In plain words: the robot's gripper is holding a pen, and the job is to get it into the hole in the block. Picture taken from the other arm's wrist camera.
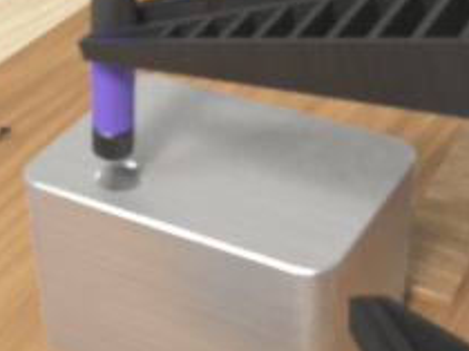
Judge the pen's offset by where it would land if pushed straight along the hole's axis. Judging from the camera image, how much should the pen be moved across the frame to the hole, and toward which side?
1.4 mm toward the right
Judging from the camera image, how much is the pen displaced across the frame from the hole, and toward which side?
1.4 mm toward the left
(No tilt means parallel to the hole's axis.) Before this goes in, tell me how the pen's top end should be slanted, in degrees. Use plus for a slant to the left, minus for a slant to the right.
+3.7°
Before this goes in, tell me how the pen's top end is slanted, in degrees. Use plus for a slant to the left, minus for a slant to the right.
-3.7°
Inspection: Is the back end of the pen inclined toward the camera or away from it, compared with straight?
The back end is inclined 4.8° toward the camera.
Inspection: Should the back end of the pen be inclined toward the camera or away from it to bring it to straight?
The back end should be inclined 4.8° away from the camera.
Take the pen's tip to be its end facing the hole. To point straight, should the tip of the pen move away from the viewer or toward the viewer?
toward
